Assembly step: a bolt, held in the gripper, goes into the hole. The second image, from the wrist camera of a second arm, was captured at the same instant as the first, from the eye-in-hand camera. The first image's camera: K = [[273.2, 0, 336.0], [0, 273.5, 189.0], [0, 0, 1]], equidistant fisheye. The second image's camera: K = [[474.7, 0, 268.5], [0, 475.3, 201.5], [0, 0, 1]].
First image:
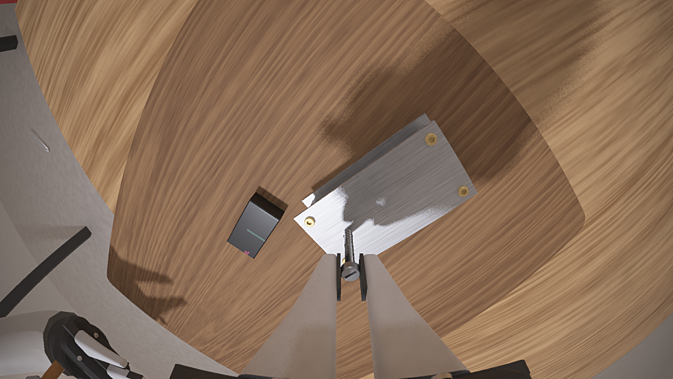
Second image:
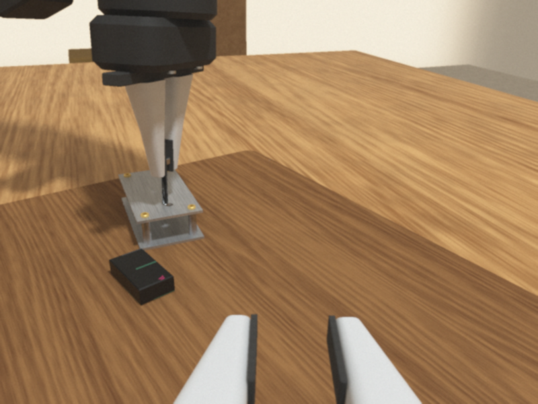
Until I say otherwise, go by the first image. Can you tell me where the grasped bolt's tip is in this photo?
(348, 231)
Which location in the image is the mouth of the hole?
(348, 236)
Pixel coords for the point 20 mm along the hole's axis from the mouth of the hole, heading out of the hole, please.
(344, 263)
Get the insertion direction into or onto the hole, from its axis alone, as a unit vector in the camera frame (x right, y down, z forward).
[0.10, -0.41, 0.90]
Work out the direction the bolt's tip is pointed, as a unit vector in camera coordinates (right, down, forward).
[0.00, -0.42, 0.91]
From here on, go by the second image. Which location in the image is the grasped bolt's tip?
(165, 203)
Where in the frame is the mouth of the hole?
(169, 204)
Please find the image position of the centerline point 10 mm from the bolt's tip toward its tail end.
(164, 188)
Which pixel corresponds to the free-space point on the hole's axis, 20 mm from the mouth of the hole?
(166, 175)
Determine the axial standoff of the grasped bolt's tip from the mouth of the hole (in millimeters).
0.3
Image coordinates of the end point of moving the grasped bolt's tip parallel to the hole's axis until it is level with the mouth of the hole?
(165, 204)
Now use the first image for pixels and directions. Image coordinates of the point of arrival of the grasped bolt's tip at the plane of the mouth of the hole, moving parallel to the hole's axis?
(348, 231)
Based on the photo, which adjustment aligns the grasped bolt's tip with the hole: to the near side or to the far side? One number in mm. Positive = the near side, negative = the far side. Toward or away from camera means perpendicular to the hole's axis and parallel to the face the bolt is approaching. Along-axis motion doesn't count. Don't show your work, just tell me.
-2.8
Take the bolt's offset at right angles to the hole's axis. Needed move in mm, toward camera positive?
-2.8 mm
